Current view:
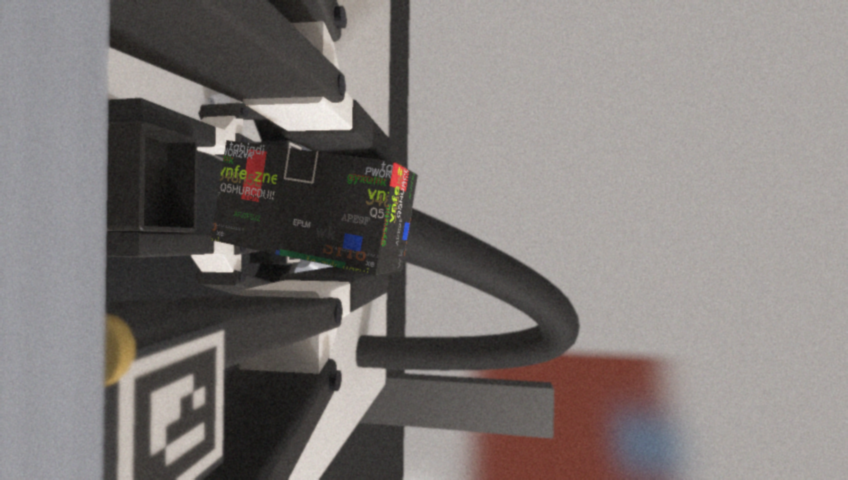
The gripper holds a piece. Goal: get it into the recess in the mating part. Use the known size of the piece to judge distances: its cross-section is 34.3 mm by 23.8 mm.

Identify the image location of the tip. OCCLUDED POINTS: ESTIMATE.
[241, 194]
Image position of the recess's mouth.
[171, 180]
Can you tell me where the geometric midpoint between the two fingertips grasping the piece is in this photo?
[359, 214]
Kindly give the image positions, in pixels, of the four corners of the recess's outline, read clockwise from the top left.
[145, 125], [195, 142], [194, 228], [143, 226]
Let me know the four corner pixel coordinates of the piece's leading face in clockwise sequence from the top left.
[225, 139], [269, 154], [255, 241], [209, 240]
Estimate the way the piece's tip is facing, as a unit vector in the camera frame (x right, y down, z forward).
[-0.95, -0.17, 0.27]
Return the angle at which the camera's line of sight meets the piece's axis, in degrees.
50 degrees
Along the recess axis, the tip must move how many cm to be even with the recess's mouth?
3.34 cm
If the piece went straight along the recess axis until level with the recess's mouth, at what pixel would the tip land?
[161, 194]
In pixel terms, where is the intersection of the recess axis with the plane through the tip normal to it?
[249, 179]
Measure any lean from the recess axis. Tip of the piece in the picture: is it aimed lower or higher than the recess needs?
higher
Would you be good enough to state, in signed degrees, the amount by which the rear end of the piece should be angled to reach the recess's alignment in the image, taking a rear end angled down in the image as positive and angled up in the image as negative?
-8°
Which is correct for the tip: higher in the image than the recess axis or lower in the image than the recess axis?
Lower
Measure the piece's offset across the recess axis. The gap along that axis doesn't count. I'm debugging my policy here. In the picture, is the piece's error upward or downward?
Downward
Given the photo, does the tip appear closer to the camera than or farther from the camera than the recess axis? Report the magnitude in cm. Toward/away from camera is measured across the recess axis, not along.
Closer, 0.57 cm
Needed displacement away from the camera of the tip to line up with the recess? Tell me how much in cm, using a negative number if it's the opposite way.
0.57
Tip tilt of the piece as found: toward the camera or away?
As found, the tip is tilted 7° away from the camera.
